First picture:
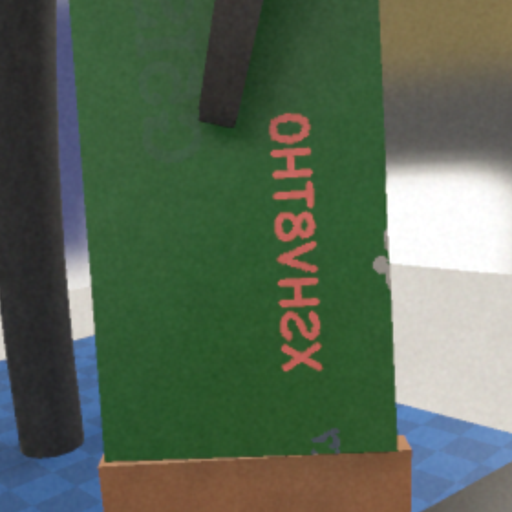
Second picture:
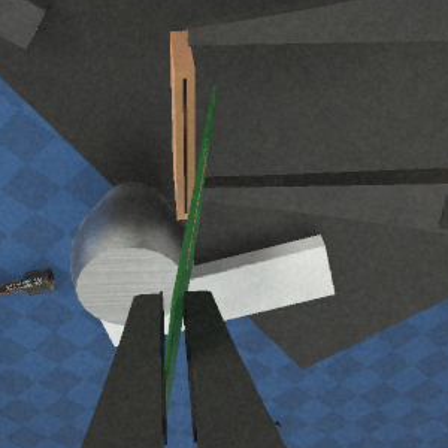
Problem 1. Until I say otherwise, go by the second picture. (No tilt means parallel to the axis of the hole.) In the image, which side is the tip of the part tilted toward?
Right

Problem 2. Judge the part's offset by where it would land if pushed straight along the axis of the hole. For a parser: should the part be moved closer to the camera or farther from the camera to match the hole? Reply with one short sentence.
It should be moved closer to the camera.

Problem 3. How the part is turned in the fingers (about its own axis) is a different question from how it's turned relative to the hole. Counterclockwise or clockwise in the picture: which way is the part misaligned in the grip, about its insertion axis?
clockwise

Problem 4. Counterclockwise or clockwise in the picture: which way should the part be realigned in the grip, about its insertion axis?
counterclockwise

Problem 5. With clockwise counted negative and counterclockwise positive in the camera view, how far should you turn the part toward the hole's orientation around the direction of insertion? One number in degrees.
+5°

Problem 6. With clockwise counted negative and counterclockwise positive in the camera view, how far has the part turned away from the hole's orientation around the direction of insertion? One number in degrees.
-5°

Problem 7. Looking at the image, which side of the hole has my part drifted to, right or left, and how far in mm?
Right, 6.7 mm
